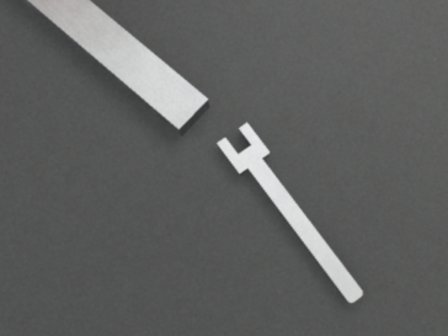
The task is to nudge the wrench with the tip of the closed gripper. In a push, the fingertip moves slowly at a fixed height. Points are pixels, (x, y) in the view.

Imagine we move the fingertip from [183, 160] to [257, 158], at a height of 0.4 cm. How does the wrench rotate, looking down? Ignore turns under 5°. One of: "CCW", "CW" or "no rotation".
CW
